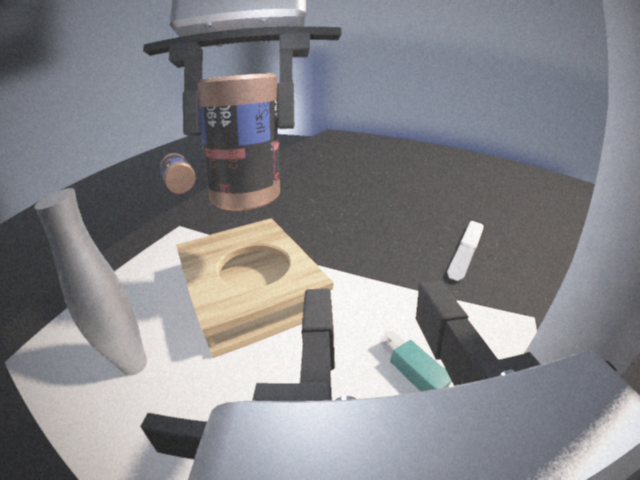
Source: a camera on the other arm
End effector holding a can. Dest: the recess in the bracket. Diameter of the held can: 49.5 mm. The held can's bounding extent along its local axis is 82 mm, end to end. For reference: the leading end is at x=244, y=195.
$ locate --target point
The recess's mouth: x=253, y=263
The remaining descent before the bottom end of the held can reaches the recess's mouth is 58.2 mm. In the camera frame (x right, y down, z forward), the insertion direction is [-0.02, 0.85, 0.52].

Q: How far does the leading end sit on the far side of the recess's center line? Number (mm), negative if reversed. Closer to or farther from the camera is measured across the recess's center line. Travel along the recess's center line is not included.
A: -0.7
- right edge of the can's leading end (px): x=276, y=192
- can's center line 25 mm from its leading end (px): x=241, y=161
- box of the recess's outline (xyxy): [218, 244, 289, 286]
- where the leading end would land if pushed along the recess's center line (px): x=253, y=263
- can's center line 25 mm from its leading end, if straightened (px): x=241, y=161
